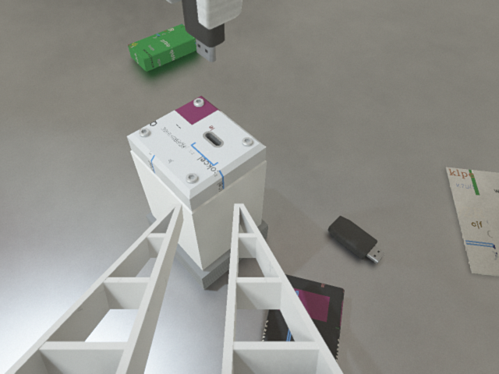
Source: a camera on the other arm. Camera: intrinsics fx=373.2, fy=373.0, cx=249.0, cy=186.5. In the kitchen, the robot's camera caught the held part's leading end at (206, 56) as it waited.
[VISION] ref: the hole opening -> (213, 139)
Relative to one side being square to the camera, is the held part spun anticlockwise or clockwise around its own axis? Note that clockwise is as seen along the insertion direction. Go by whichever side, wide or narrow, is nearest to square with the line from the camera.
anticlockwise

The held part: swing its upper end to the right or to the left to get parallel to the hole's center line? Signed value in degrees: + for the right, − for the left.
0
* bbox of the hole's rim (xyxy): [205, 132, 221, 145]
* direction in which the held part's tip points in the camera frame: [-0.02, 0.60, 0.80]
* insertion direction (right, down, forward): [-0.02, 0.60, 0.80]
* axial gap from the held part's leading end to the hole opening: 38 mm
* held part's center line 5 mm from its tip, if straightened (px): (205, 42)
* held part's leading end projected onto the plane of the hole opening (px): (213, 139)
